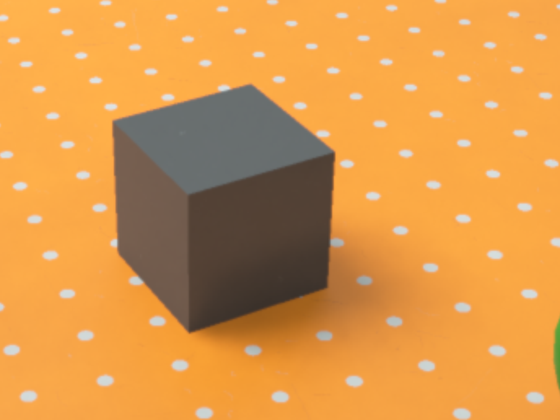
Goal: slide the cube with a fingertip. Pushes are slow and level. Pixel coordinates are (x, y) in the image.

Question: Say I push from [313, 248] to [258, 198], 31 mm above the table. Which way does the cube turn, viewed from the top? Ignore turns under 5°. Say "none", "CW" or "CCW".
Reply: CCW
